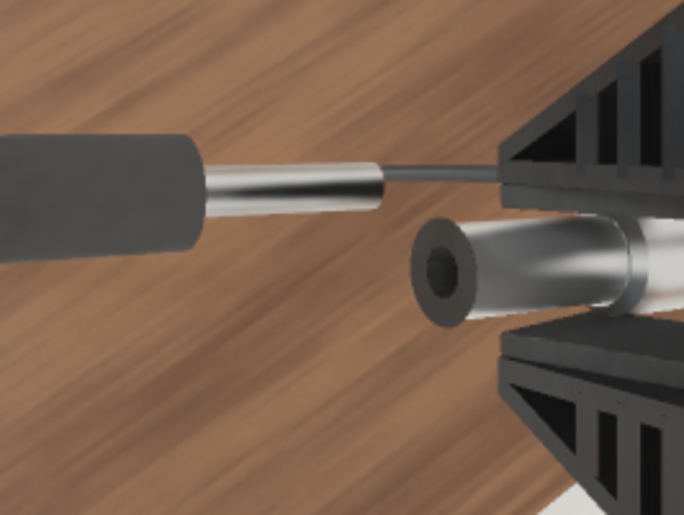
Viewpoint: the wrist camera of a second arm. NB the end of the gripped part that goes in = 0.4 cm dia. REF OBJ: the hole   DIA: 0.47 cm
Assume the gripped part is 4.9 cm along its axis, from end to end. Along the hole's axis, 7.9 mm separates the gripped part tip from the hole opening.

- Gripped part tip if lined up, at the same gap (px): [369, 279]

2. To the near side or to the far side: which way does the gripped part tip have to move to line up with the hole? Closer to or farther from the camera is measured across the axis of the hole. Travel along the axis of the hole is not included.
Far side

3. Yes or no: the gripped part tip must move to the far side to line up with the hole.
Yes

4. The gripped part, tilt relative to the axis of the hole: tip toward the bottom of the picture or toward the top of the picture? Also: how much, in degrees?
0 deg
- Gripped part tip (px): [377, 185]
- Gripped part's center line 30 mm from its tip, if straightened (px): [24, 198]
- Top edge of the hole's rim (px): [440, 246]

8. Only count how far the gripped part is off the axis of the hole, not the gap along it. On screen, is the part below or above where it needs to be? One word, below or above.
above

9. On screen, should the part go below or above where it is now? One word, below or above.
below
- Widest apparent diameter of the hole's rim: 53 px
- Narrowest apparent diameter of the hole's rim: 31 px
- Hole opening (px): [442, 272]
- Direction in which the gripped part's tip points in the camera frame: [0.85, 0.00, 0.52]
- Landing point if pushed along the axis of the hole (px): [450, 182]
